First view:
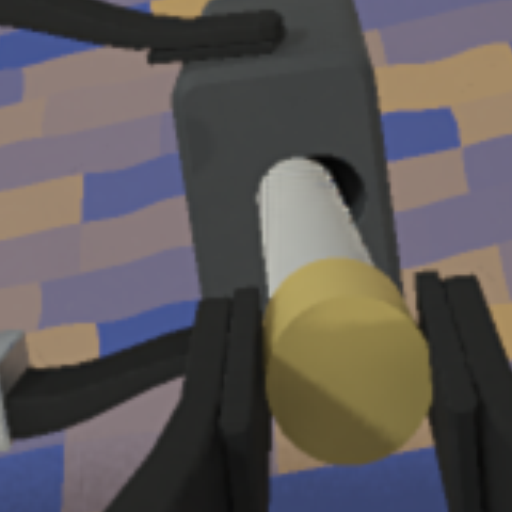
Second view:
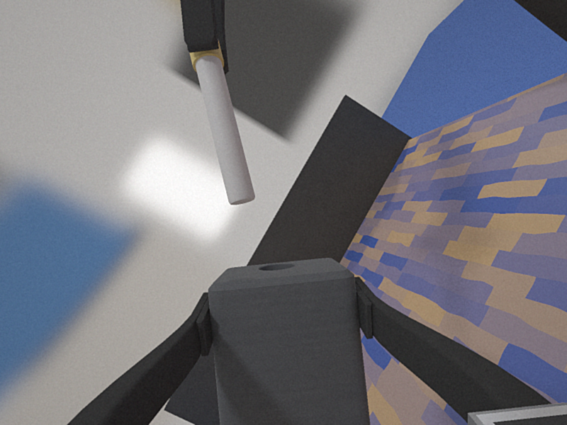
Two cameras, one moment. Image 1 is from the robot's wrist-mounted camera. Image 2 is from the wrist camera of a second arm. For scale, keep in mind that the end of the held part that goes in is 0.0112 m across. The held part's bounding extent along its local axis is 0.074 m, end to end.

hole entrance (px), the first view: (321, 198)
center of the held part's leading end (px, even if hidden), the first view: (297, 196)
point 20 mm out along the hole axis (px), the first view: (325, 245)
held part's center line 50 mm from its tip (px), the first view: (325, 295)
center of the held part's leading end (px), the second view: (242, 201)
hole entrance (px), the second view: (276, 266)
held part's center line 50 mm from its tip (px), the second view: (215, 90)
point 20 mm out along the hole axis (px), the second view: (272, 219)
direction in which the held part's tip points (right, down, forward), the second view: [0.25, 0.96, -0.10]
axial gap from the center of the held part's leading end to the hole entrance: 28.3 mm
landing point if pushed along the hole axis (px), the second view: (249, 270)
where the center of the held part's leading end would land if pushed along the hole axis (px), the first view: (296, 136)
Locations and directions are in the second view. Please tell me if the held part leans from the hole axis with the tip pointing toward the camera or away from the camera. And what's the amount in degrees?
toward, 5°
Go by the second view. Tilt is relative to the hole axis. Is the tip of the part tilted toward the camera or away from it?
toward
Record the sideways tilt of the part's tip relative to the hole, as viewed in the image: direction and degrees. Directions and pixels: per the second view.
Right, 9°
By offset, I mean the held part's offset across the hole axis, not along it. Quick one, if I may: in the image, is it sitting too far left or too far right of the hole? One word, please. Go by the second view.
left
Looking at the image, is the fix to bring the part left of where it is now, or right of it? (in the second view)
The fix is to bring it right.
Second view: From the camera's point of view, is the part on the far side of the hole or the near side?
The near side
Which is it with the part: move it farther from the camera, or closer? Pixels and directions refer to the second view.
Move it farther from the camera, 2.1 mm.
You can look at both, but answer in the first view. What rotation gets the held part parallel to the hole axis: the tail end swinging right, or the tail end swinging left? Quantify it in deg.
left, 3°
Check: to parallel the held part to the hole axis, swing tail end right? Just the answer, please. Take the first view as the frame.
no
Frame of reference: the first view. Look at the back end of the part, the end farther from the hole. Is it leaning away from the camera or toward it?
Toward it
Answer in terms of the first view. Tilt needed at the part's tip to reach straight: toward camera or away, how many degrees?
Toward, 9°
